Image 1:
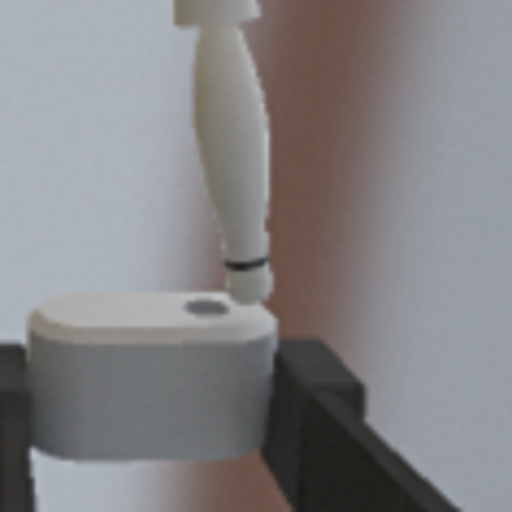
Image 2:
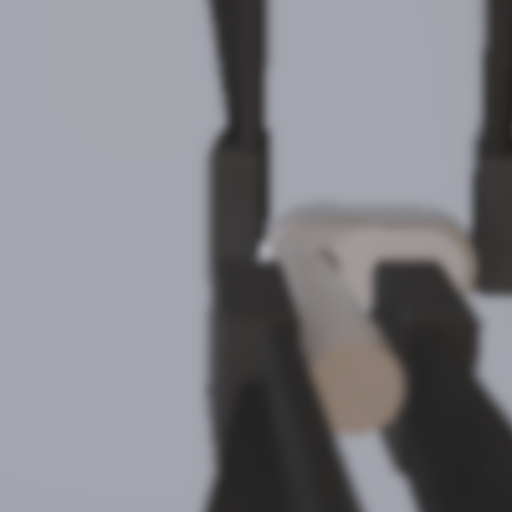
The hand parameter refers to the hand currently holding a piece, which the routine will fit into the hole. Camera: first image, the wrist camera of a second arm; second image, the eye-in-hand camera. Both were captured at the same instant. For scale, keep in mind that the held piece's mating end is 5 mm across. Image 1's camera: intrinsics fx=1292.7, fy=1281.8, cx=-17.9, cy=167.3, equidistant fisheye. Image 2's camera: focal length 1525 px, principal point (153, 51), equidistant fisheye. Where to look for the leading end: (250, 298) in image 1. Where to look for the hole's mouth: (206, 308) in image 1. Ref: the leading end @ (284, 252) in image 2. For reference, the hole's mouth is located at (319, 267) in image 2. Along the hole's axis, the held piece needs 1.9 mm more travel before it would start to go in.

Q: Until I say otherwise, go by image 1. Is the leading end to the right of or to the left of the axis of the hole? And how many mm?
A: 5 mm right
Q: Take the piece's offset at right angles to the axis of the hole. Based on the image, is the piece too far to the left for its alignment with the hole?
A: No
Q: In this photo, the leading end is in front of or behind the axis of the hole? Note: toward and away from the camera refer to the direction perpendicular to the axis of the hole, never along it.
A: In front
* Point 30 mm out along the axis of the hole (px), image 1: (219, 47)
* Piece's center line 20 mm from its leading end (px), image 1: (230, 125)
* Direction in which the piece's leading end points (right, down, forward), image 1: [0.16, 0.96, 0.22]
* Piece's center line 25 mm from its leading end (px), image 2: (305, 292)
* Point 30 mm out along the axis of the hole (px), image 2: (307, 307)
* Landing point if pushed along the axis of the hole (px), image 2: (285, 250)
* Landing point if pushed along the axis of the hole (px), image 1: (249, 314)
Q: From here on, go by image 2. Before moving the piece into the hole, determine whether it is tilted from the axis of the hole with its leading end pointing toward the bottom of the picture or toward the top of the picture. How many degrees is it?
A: 2° up
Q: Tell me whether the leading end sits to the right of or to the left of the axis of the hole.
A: Left
